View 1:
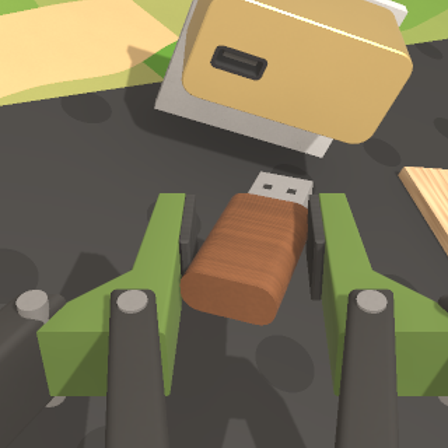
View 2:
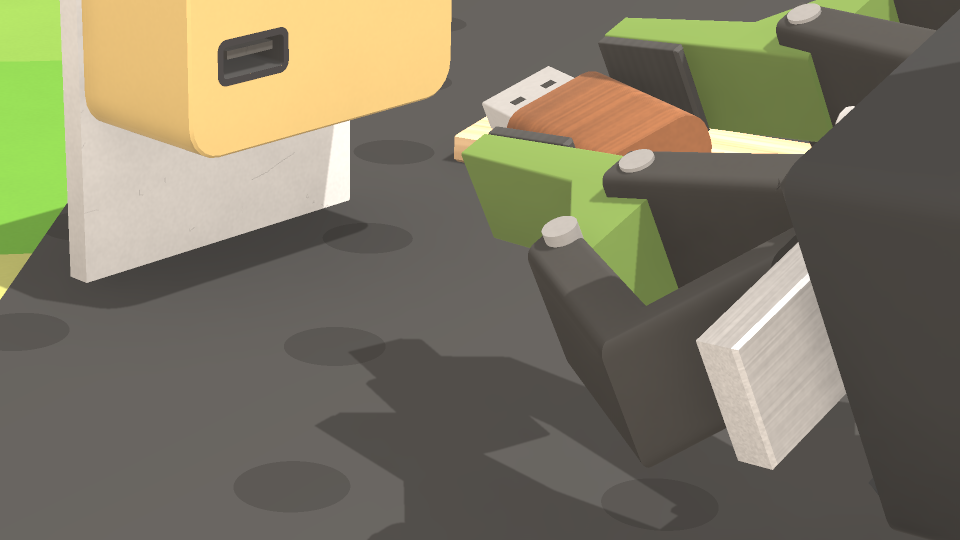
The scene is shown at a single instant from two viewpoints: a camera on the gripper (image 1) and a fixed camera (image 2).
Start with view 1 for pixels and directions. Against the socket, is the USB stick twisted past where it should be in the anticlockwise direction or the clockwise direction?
anticlockwise
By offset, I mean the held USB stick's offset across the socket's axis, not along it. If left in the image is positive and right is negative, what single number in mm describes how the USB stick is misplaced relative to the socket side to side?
-10 mm
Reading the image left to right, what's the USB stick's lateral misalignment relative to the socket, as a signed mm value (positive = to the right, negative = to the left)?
+10 mm
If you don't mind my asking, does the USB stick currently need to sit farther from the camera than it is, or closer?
closer
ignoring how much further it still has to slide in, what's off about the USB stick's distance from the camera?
it's too far
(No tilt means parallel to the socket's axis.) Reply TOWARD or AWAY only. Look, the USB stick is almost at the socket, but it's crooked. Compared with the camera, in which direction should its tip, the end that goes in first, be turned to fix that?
TOWARD
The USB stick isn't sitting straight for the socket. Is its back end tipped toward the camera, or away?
Toward
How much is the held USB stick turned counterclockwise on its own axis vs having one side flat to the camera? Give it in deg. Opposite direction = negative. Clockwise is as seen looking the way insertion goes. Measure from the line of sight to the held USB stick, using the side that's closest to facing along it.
20
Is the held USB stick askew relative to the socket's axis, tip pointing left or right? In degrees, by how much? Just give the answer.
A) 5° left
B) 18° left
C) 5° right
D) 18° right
D
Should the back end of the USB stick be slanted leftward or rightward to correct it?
It should be slanted rightward.
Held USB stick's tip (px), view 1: (286, 184)
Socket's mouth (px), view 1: (239, 63)
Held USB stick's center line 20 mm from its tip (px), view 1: (259, 236)
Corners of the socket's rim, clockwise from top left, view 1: (220, 48), (264, 62), (257, 77), (213, 63)
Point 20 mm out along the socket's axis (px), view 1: (239, 106)
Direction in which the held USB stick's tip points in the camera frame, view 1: [0.30, -0.46, 0.83]
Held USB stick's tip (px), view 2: (519, 96)
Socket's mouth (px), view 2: (253, 56)
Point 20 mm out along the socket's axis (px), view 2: (343, 82)
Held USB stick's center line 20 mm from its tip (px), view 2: (586, 129)
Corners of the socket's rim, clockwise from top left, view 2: (223, 47), (283, 33), (283, 64), (223, 79)
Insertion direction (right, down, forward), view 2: [-0.74, -0.25, 0.62]
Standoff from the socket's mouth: 46 mm
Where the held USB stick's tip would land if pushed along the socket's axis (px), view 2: (301, 36)
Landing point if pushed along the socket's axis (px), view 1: (276, 70)
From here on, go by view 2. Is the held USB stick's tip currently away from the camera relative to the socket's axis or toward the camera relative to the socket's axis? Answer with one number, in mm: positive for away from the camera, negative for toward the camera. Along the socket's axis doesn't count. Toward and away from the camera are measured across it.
9
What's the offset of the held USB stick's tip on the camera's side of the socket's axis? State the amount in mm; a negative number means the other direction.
-9
